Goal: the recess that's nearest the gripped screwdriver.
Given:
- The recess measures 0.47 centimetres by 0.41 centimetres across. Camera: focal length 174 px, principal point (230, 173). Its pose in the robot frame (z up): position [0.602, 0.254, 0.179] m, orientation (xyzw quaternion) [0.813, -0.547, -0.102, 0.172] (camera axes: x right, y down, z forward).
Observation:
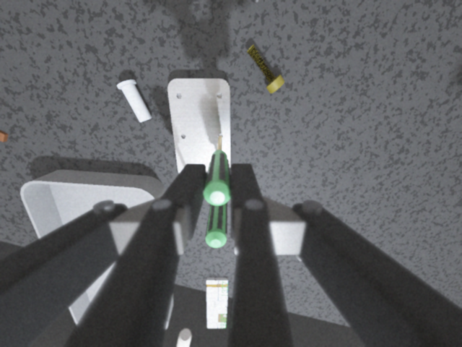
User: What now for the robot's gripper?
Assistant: It's lined up and straight, so slide it straight in.
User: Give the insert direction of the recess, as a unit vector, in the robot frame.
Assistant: [0.00, 0.00, -1.00]
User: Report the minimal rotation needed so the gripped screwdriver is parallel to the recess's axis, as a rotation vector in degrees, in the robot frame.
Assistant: [-2, 1, 0]
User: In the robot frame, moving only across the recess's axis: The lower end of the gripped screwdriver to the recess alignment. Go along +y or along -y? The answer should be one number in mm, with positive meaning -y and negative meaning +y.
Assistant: 0.0
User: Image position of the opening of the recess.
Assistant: (220, 136)
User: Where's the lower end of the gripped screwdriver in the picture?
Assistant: (220, 137)
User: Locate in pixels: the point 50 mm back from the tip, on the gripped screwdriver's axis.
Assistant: (219, 154)
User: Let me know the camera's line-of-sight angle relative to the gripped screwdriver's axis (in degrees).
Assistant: 13 degrees
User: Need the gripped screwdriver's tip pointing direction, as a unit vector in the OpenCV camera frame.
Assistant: [-0.04, -0.41, 0.91]
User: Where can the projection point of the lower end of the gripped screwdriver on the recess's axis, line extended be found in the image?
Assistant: (220, 137)
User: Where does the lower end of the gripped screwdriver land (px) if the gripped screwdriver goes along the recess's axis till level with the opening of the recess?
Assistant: (220, 136)
